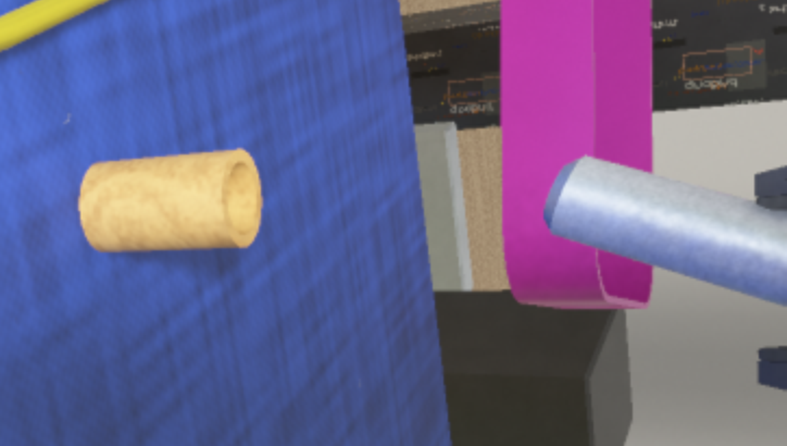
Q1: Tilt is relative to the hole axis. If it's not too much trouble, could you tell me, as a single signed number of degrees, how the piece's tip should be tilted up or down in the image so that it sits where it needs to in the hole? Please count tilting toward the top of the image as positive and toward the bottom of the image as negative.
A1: -22°

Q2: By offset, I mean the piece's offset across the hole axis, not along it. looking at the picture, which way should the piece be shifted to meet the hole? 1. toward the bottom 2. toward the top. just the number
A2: 2

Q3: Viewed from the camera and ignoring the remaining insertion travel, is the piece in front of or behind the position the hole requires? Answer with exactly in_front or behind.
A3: in_front
